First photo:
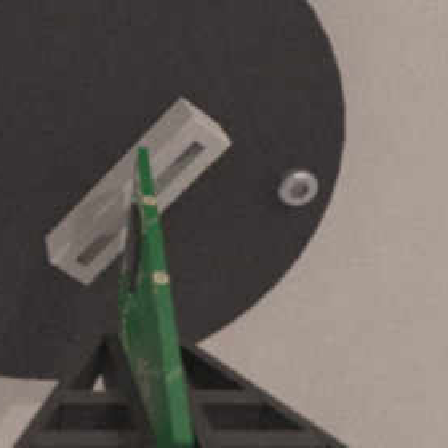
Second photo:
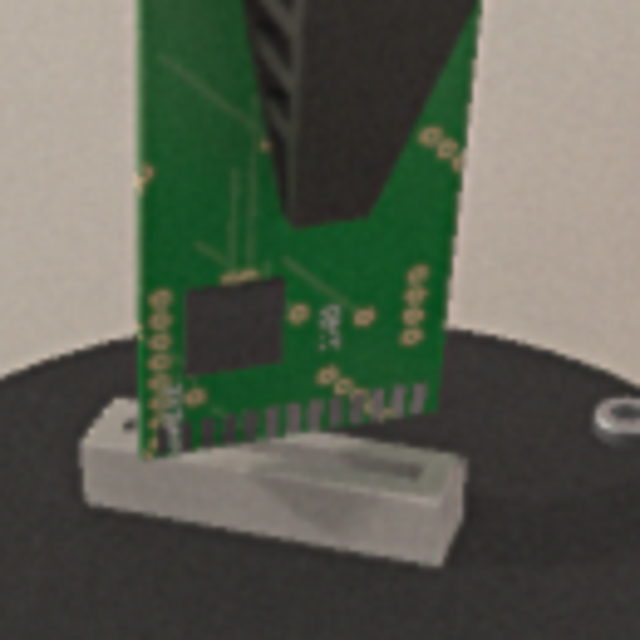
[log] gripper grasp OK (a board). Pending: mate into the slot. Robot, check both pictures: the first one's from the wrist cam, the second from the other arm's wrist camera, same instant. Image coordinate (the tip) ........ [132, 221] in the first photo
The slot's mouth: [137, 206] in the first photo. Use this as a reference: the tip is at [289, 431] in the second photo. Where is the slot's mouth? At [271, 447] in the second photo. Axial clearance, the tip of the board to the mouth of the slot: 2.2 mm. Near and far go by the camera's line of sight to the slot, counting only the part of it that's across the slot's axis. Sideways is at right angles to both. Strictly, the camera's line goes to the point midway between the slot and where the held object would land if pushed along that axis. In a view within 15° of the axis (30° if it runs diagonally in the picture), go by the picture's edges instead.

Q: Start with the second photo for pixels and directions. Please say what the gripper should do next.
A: Swing the board's rear end 4° left and 9° farther from the camera, pivoting on its tip. Turn it 36° clockwise, as seen from its rear end. Move the board 1.7 mm left and 0.8 mm farther from the camera. Then push it straight in.
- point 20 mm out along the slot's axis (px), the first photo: [172, 290]
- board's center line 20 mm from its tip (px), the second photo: [299, 256]
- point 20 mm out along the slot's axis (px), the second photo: [263, 255]
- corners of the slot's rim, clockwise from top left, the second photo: [131, 415], [425, 465], [417, 480], [120, 429]
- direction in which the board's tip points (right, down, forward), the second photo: [-0.09, 0.72, 0.68]
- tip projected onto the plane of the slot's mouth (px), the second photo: [290, 451]
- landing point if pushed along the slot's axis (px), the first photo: [129, 213]
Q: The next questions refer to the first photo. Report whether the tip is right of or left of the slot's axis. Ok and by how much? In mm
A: left, 1.7 mm
